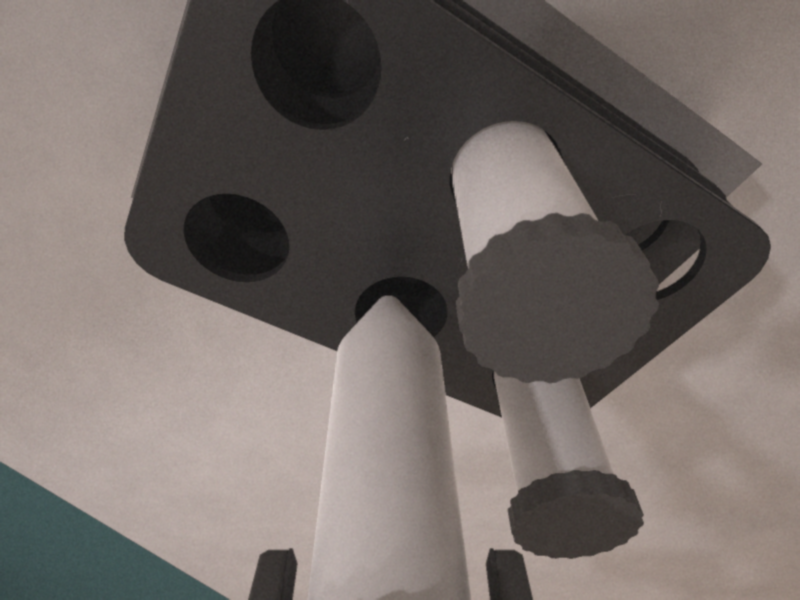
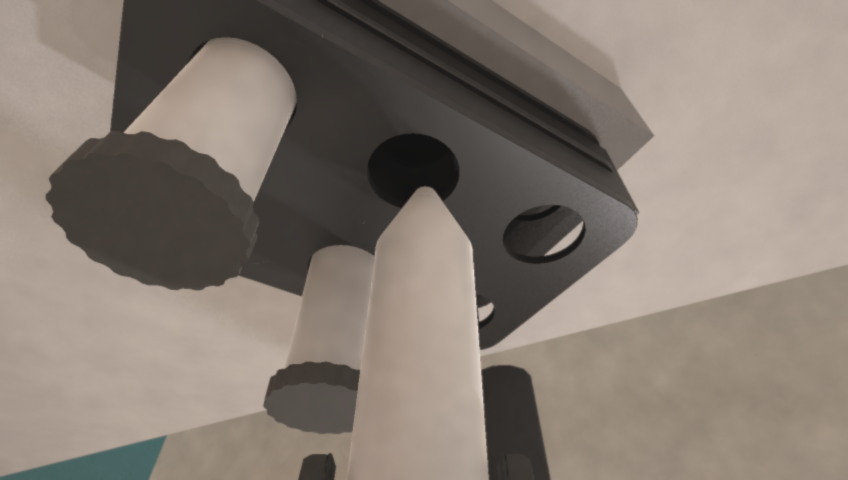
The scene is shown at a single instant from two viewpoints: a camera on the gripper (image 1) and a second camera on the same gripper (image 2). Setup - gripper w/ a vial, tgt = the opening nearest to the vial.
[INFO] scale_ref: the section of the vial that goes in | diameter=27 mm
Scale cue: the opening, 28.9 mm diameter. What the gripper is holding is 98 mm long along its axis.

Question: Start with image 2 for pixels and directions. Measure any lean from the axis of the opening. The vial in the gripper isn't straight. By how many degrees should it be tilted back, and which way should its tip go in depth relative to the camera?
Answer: 3°, tip away from the camera

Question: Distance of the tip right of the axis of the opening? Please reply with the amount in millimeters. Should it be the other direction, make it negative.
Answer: +3.9

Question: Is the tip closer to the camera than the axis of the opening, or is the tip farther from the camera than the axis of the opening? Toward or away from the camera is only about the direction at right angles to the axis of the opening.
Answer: Farther

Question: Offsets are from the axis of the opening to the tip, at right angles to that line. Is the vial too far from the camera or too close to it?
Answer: Too far from the camera, by 5.9 mm.

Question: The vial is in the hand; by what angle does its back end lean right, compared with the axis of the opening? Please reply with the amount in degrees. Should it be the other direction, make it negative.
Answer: -1

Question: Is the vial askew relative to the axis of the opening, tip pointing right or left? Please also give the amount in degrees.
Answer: Right, 1 degree

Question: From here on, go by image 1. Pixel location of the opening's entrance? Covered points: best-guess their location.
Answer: [401, 314]

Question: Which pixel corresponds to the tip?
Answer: [388, 305]

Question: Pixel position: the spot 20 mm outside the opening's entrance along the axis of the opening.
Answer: [401, 360]

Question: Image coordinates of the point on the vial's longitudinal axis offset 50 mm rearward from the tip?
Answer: [389, 438]

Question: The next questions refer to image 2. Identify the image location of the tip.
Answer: [425, 194]

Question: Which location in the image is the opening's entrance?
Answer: [413, 174]

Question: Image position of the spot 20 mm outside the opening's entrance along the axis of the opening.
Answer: [412, 216]

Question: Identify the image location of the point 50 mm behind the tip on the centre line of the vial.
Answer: [421, 334]

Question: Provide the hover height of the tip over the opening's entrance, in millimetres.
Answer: 2.8 mm

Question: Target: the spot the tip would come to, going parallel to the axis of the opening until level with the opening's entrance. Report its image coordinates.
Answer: [425, 189]

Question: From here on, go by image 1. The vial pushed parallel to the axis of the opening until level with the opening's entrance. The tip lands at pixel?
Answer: [388, 299]
